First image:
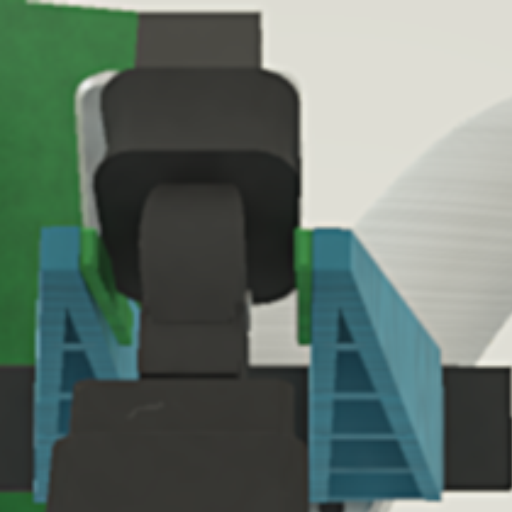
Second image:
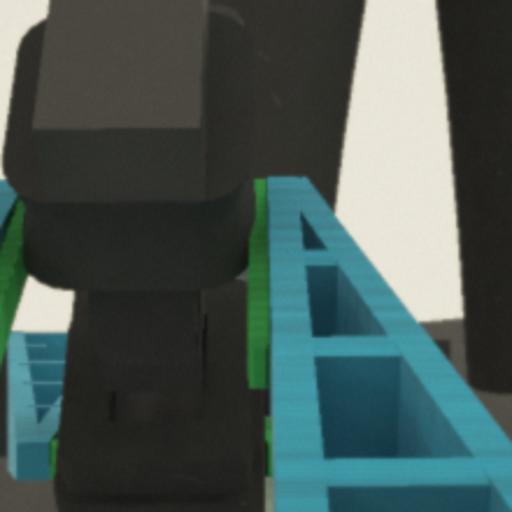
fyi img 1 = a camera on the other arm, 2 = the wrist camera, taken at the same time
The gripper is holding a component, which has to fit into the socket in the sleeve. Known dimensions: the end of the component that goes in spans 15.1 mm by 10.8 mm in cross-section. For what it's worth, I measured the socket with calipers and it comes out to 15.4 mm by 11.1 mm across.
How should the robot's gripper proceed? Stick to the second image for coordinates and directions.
It's lined up and straight, so guide it straight in.
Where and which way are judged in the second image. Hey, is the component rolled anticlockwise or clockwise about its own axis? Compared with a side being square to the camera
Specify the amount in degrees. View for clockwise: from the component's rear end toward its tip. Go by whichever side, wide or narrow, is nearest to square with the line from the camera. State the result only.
clockwise, 7°
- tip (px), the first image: (192, 414)
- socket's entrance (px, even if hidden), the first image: (191, 454)
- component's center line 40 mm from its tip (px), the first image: (204, 141)
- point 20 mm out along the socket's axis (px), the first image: (197, 306)
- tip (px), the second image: (156, 340)
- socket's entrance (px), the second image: (159, 366)
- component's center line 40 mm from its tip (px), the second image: (130, 87)
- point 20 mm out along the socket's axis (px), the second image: (148, 258)
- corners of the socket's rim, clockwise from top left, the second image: (115, 315), (206, 314), (204, 420), (108, 421)
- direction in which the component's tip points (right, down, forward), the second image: [0.00, 0.63, 0.77]
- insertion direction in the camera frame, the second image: [0.00, 0.63, 0.77]
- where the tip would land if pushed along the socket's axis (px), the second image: (159, 366)
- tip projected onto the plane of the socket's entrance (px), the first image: (191, 454)
